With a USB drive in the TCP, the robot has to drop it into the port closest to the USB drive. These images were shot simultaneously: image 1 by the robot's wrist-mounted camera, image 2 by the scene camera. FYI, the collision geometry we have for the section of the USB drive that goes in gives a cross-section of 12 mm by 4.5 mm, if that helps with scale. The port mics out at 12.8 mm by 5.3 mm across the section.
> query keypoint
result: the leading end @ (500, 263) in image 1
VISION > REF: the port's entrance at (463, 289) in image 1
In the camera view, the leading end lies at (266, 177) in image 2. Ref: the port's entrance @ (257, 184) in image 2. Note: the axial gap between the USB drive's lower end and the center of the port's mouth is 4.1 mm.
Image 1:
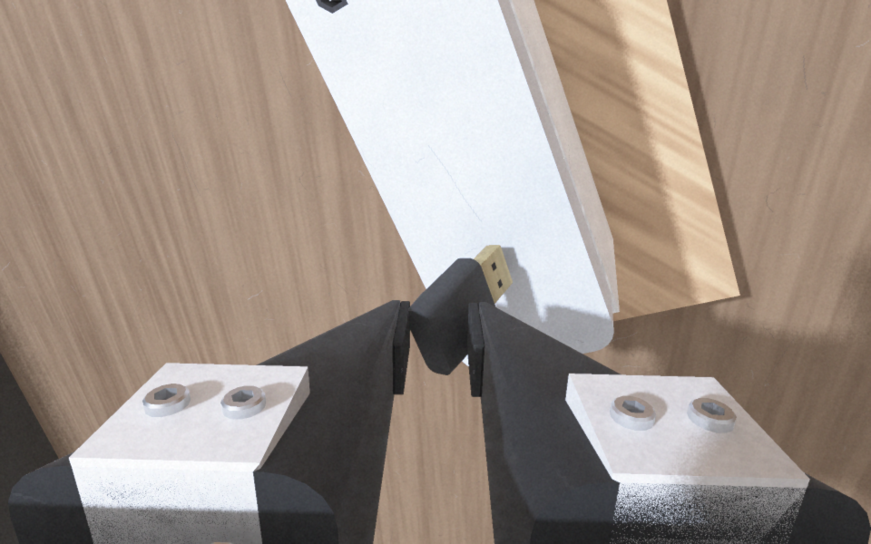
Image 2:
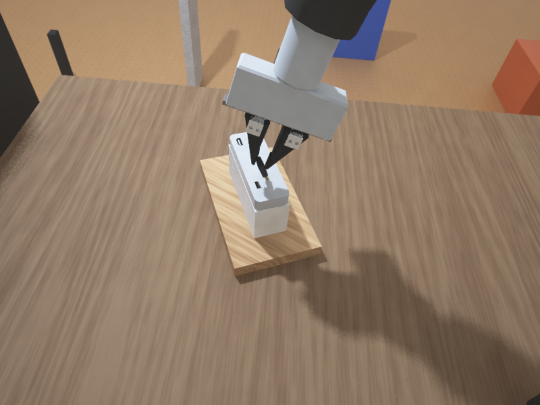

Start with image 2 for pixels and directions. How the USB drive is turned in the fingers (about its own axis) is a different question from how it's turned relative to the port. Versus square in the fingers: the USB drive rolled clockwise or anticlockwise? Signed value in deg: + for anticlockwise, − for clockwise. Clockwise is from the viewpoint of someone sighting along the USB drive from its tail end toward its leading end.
25
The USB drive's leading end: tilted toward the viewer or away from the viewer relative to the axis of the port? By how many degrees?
9° away
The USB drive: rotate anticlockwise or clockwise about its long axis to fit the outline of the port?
anticlockwise
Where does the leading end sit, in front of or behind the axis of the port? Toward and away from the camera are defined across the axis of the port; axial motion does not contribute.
behind
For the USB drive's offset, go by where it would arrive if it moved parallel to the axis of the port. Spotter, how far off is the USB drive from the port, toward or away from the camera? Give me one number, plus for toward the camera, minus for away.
-11 mm
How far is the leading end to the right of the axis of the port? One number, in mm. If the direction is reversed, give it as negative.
12
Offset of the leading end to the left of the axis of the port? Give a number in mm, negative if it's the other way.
-12
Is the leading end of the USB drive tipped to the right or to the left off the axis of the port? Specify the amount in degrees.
19° right
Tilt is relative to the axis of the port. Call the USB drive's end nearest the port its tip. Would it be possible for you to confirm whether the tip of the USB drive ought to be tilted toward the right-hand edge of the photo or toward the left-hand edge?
It ought to be tilted toward the left-hand edge.
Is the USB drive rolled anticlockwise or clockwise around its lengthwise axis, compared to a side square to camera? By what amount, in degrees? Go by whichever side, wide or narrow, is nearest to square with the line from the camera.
Unclear from this view: somewhere between 25° clockwise and 10° anticlockwise. I'd look again from closer, or from another side.
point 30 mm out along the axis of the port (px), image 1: (435, 350)
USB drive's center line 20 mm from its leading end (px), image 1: (461, 306)
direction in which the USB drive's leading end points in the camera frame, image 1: [0.56, -0.52, 0.64]
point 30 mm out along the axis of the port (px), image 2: (258, 168)
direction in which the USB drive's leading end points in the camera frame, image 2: [0.27, 0.52, 0.81]
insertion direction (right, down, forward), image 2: [-0.06, 0.65, 0.76]
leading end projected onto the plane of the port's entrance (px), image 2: (266, 179)
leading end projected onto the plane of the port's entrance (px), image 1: (502, 257)
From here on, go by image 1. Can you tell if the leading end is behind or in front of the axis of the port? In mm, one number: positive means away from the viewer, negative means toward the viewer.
-15
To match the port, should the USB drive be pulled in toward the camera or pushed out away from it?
Pushed out
